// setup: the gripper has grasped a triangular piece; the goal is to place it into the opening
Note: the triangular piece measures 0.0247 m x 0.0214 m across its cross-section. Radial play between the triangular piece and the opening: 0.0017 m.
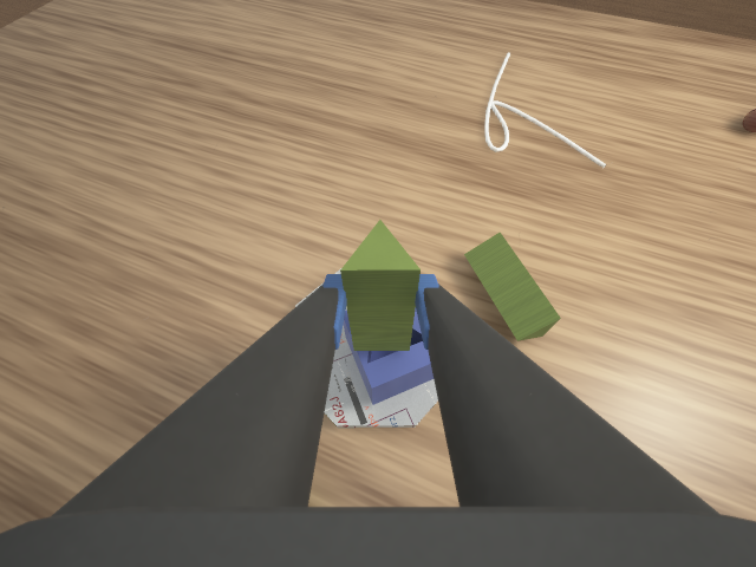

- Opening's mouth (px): (390, 334)
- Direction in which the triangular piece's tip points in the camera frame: [0.01, 0.56, 0.83]
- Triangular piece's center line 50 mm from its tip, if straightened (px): (382, 279)
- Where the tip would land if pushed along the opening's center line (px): (381, 338)
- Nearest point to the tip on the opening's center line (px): (390, 332)
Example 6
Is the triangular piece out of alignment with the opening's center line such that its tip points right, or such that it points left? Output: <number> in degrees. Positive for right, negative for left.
1
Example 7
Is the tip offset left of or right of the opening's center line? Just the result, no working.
Left
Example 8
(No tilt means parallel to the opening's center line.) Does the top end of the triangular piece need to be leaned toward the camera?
Yes
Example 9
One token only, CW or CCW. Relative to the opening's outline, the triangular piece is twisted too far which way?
CW
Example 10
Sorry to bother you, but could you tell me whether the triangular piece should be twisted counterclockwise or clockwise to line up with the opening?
Counterclockwise
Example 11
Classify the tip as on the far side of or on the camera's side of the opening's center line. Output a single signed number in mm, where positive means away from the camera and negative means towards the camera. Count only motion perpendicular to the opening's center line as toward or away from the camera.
-2.3
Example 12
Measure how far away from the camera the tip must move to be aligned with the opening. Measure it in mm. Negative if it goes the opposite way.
2.3
